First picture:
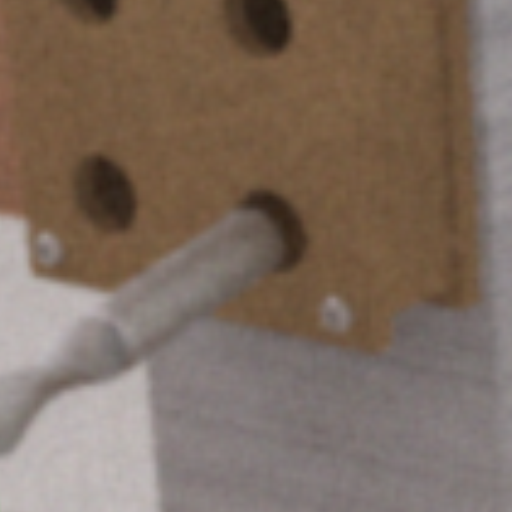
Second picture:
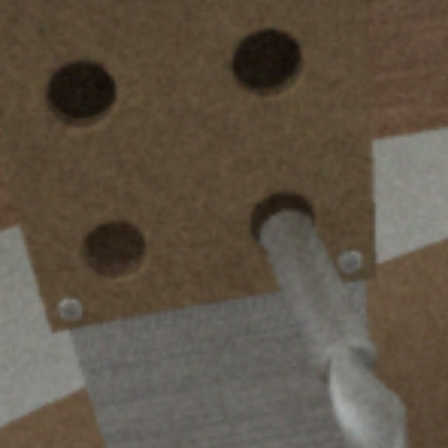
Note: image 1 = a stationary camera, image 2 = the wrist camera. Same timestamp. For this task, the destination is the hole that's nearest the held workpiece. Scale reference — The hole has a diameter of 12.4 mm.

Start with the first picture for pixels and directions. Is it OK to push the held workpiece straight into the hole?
No. Swing the held workpiece's tail end 7° up in the image and 4° away from the camera, pivoting on its leading end. Then guide it straight in.
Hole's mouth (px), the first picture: (270, 234)
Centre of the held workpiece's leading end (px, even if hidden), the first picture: (257, 238)
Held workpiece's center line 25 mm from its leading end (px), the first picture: (164, 302)
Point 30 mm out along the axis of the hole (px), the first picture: (138, 293)
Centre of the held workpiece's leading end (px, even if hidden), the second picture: (285, 229)
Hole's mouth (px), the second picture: (283, 223)
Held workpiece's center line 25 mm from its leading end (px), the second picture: (321, 307)
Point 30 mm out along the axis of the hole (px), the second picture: (306, 309)
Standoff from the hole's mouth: 3 mm
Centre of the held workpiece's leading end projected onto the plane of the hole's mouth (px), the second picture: (283, 222)
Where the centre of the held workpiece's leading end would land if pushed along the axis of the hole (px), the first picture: (270, 232)
